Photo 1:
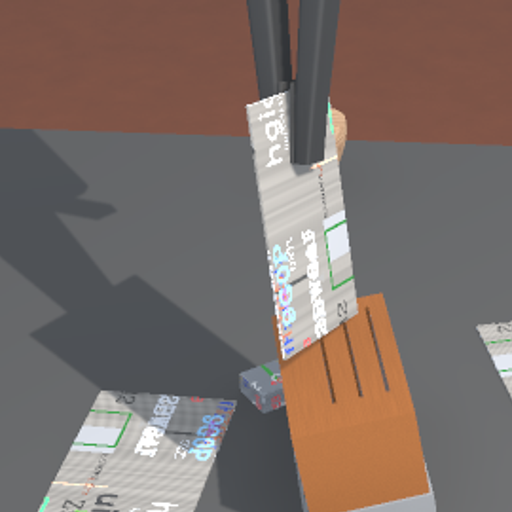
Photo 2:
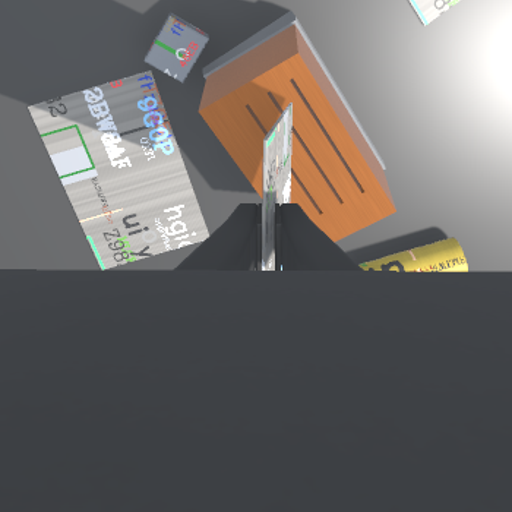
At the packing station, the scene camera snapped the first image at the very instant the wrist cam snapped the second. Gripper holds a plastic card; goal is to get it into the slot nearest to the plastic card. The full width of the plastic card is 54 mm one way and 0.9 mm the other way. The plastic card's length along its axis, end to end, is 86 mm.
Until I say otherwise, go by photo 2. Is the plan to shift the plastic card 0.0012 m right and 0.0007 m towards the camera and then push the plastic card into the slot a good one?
Not yet. That move goes the wrong way. Swing the plastic card's tail end 4.8° right and 17.7° away from the camera, pivoting on its tip. Twist it 31.8° counterclockwise, as seen from its tail end. Shift the plastic card 0.0012 m left and 0.0007 m towards the camera. Then push it straight in.
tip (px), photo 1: (322, 335)
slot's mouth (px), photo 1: (325, 358)
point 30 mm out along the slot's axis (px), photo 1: (309, 288)
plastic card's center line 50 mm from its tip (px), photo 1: (302, 196)
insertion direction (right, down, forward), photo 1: [0.12, 0.83, 0.55]
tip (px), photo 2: (289, 177)
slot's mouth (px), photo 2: (285, 161)
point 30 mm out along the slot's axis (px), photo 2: (287, 204)
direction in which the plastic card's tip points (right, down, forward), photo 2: [0.11, -0.19, 0.98]
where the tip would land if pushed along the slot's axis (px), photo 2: (288, 163)
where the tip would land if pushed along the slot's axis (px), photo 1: (327, 360)
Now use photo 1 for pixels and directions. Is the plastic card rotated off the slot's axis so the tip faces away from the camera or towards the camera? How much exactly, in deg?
towards, 17.9°
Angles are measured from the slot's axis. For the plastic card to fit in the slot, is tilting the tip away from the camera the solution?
Yes
